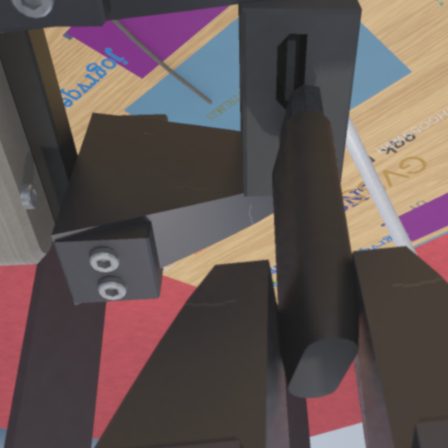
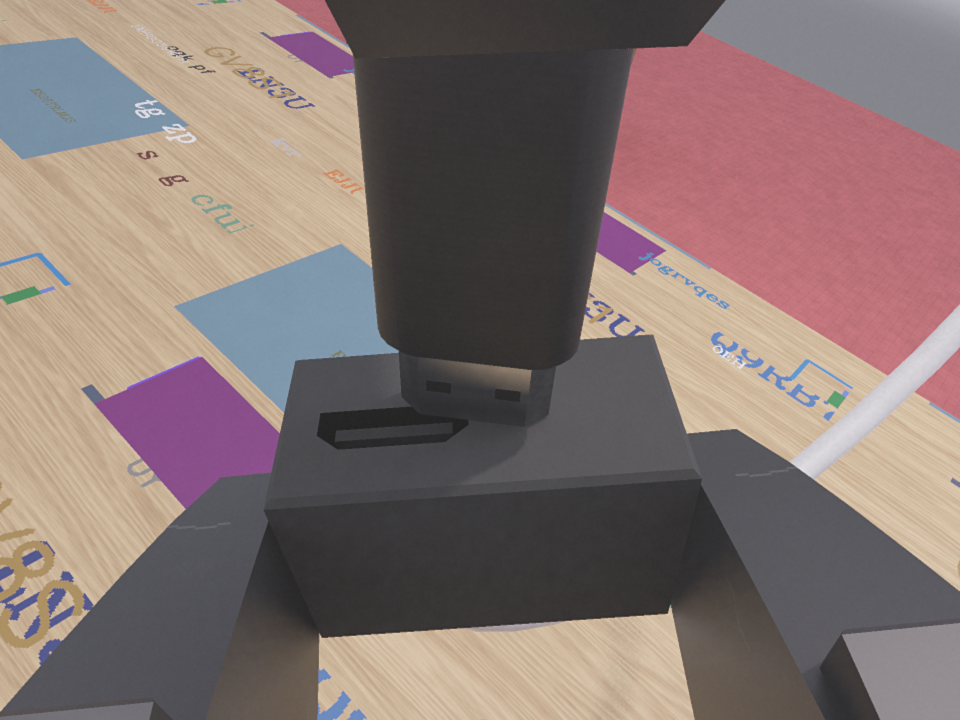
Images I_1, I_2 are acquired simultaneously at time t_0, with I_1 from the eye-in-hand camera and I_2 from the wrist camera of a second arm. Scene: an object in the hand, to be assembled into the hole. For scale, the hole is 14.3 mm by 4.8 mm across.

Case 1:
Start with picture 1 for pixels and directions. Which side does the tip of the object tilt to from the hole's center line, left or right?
Right
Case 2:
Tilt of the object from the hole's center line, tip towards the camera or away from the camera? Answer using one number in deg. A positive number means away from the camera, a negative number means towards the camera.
-5
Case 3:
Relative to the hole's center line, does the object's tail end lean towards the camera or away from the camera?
Away
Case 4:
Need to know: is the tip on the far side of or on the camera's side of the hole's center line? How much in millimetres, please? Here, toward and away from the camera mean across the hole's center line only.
Far side, 8.0 mm
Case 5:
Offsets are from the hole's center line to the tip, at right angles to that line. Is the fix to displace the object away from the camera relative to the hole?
No
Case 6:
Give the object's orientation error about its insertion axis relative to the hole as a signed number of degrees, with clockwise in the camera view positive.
10°
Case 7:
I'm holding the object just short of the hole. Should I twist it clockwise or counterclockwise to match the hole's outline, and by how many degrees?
Counterclockwise, 10 degrees.
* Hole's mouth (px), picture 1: [290, 73]
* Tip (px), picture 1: [297, 116]
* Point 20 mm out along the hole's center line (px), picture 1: [304, 143]
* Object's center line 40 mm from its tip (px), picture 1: [316, 311]
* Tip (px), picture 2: [475, 404]
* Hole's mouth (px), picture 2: [392, 426]
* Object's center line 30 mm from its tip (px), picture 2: [488, 99]
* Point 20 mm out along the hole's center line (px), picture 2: [354, 249]
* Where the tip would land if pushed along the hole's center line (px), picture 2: [475, 409]
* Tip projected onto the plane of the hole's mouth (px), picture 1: [296, 114]
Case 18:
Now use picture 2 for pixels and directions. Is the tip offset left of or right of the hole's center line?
Right
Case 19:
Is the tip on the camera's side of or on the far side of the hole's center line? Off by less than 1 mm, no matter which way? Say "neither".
neither
